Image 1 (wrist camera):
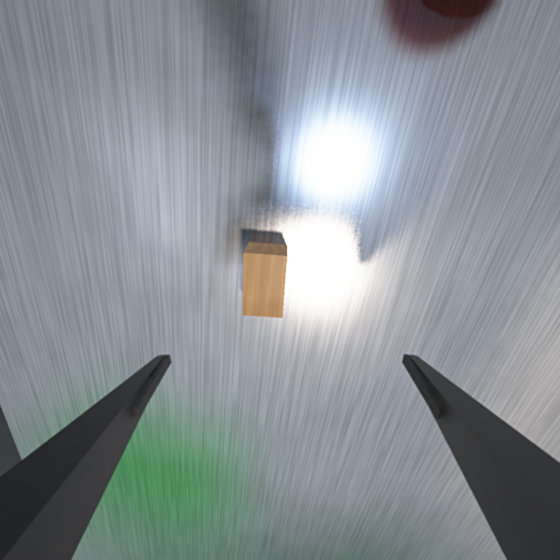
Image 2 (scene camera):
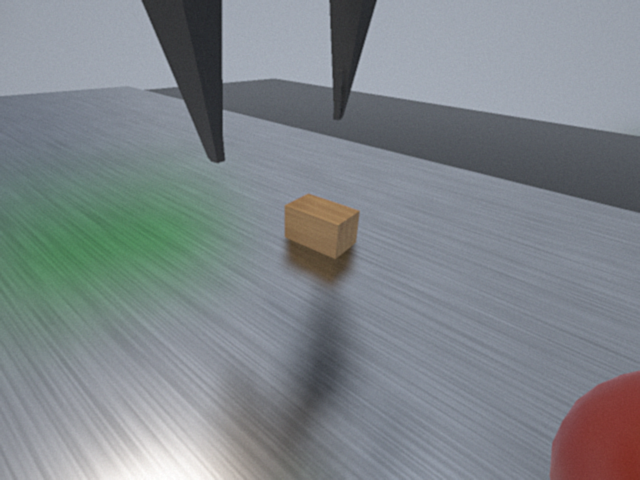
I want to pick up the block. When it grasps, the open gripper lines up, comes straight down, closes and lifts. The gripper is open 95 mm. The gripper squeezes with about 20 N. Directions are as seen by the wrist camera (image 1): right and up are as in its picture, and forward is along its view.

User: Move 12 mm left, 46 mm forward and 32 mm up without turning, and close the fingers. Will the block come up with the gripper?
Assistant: Yes

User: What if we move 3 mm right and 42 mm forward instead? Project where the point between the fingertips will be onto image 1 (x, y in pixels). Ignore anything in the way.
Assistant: (289, 336)

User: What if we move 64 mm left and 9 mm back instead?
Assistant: (117, 364)

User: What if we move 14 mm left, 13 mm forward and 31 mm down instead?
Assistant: (254, 416)

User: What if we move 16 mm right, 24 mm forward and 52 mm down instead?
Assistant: (317, 448)
